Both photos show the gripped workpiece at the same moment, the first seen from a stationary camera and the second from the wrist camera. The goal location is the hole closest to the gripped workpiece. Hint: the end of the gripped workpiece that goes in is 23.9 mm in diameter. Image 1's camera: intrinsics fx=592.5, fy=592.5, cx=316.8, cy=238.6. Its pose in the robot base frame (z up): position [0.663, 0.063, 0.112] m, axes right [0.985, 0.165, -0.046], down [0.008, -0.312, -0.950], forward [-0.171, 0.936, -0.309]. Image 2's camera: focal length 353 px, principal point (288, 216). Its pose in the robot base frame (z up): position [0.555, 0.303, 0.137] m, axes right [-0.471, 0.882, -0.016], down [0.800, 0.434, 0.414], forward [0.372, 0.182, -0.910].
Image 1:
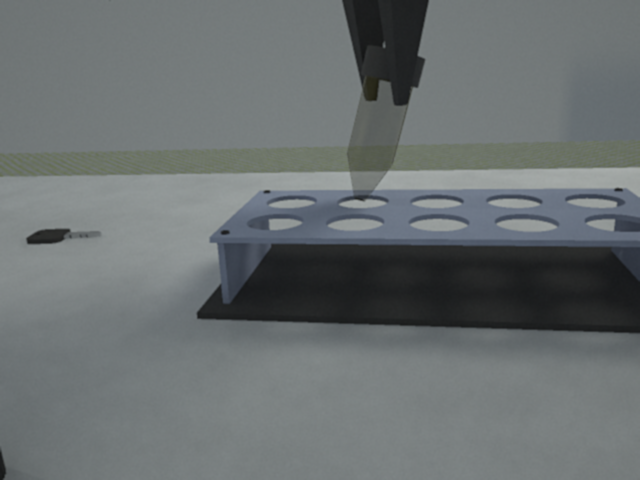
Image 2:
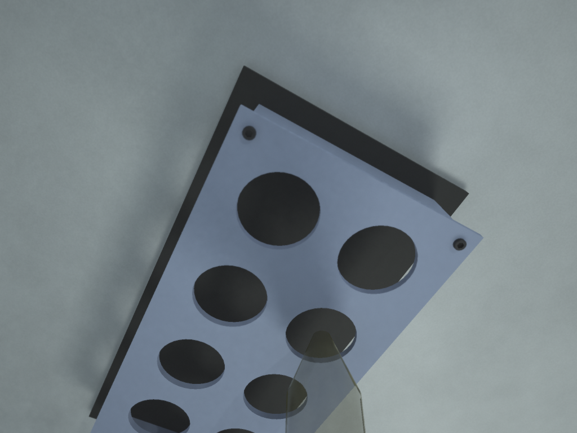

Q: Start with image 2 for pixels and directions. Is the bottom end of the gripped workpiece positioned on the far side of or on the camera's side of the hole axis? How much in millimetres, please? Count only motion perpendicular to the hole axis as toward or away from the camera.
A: camera's side, 1.6 mm
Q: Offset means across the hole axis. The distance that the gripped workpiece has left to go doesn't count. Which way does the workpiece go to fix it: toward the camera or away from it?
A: Away from the camera, 1.6 mm.
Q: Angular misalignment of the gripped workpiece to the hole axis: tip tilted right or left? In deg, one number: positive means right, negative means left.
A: +3
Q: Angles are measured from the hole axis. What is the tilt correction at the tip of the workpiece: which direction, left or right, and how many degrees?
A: Left, 3°
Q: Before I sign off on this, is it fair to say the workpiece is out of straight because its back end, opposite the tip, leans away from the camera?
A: Yes
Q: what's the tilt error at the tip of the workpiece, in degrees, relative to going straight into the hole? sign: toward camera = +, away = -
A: +16°
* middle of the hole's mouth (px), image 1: (362, 201)
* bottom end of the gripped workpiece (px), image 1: (359, 199)
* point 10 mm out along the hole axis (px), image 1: (362, 182)
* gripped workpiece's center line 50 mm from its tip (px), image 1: (384, 101)
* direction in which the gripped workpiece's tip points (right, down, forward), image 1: [-0.22, 0.95, 0.24]
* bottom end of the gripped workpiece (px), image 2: (321, 335)
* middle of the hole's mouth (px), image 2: (320, 336)
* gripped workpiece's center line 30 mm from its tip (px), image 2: (324, 424)
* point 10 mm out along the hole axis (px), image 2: (322, 357)
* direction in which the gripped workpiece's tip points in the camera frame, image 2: [0.04, -0.65, 0.76]
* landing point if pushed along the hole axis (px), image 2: (321, 333)
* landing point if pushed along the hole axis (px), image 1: (359, 201)
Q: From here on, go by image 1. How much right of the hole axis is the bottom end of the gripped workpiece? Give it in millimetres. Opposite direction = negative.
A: -1.5
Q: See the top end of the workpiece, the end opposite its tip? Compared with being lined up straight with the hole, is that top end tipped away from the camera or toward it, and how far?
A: Away from the camera, 5 degrees.
